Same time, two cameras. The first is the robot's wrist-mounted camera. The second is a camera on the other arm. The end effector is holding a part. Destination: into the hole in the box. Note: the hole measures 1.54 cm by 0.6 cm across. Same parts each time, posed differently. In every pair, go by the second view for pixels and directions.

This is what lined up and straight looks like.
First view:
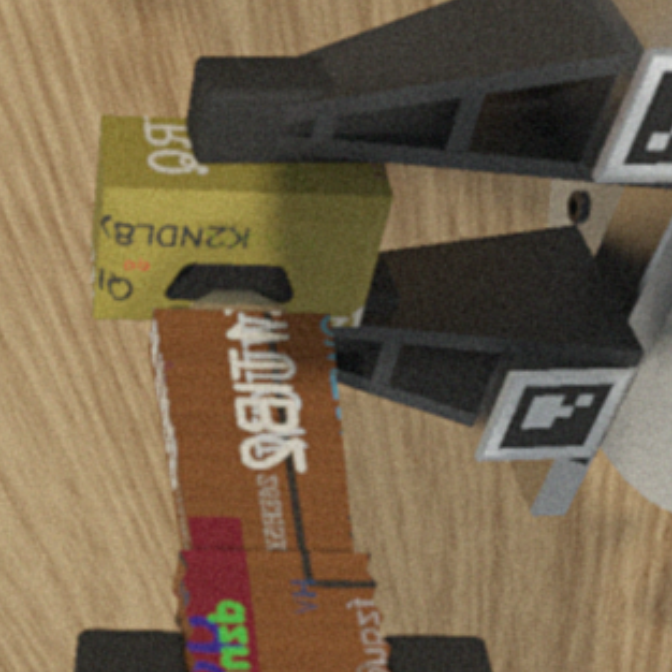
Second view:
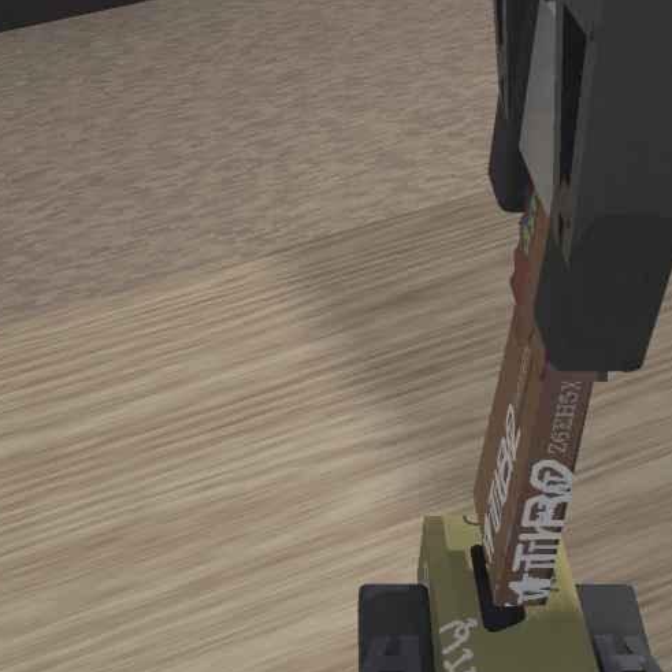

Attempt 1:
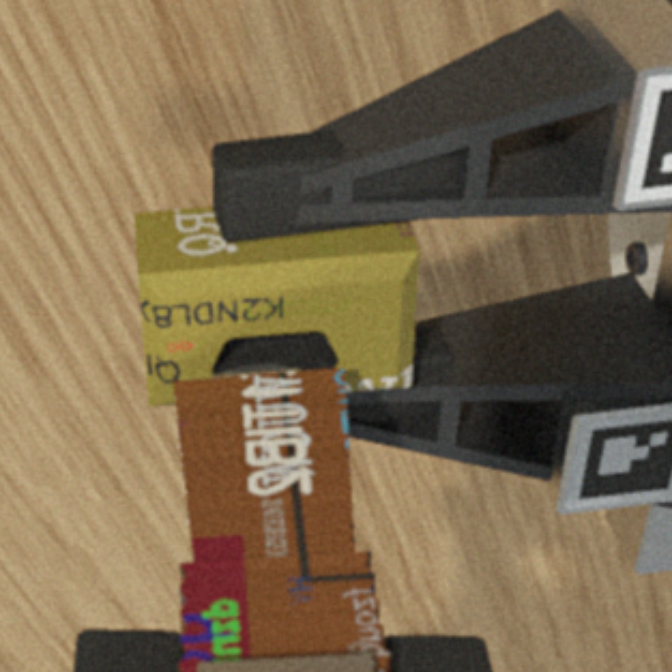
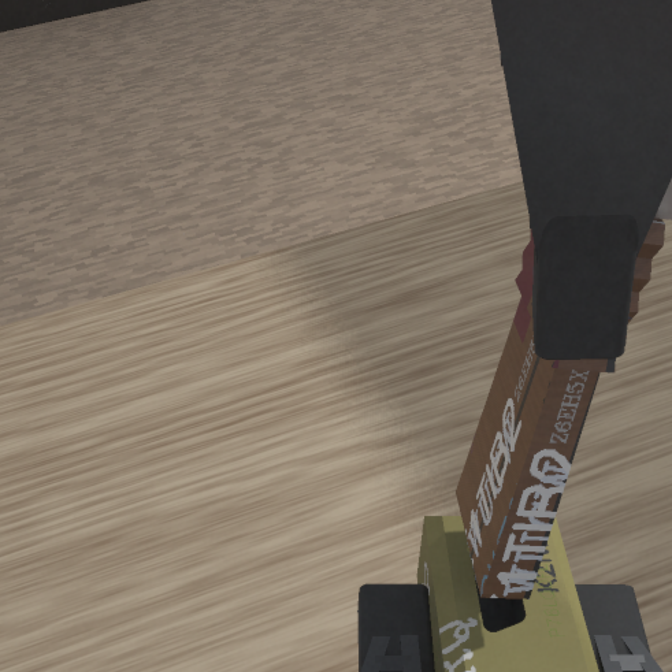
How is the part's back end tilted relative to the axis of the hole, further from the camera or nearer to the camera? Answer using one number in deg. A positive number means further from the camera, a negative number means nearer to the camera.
5

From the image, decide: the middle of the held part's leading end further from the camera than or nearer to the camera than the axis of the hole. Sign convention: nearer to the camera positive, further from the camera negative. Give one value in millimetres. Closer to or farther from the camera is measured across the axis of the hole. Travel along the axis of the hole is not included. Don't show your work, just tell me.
-1.5

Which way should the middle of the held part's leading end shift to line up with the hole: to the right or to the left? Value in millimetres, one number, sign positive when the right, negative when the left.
2.7

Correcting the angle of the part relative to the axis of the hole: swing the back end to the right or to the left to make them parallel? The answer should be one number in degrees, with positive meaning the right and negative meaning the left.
-5
